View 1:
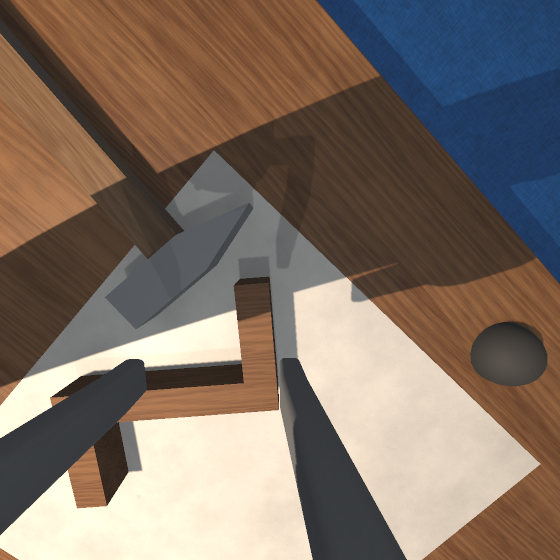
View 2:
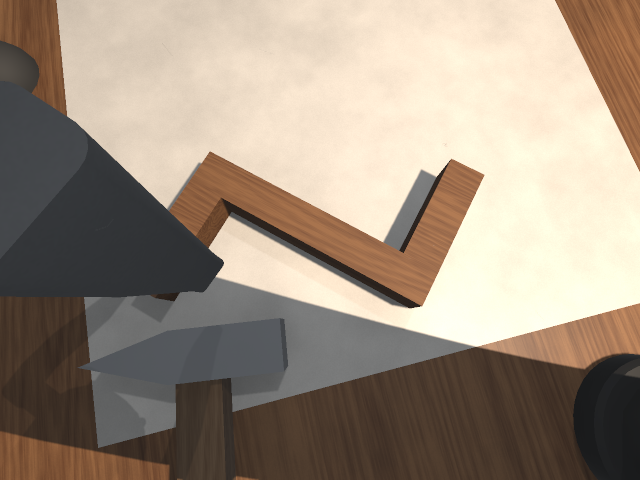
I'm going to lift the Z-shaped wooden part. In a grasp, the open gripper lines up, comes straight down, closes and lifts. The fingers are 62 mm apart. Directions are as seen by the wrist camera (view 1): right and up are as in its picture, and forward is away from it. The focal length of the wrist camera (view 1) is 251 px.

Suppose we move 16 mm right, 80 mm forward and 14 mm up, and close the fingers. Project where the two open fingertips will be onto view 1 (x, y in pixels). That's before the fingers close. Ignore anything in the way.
(220, 319) and (300, 318)

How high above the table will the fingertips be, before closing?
8 mm

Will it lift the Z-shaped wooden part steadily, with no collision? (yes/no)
yes
